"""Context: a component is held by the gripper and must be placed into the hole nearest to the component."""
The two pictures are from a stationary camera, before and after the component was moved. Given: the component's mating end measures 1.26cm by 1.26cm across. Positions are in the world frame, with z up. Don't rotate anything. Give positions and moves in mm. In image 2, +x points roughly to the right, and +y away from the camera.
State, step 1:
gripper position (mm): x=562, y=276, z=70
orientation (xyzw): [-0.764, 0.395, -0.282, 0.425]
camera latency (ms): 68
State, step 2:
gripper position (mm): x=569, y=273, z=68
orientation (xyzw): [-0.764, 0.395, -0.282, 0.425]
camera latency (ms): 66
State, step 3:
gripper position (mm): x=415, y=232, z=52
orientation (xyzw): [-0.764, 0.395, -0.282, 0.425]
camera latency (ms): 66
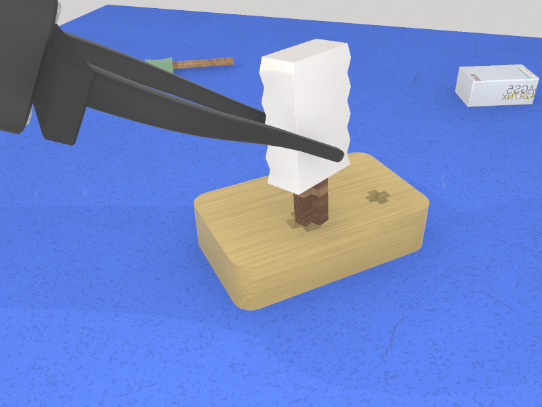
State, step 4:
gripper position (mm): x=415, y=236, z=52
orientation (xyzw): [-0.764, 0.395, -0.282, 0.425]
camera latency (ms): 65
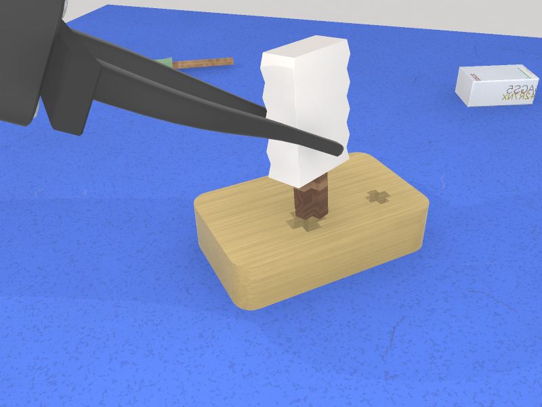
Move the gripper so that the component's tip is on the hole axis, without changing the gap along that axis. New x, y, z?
x=413, y=233, z=52

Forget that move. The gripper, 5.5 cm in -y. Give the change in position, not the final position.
x=0, y=-55, z=0
